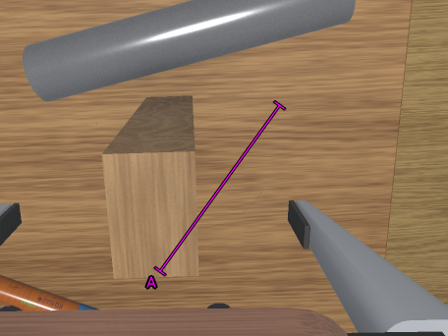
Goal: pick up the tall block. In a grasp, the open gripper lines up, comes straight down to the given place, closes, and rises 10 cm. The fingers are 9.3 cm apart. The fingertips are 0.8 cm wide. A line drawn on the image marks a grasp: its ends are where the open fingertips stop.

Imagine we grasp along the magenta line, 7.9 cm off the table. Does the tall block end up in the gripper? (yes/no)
no
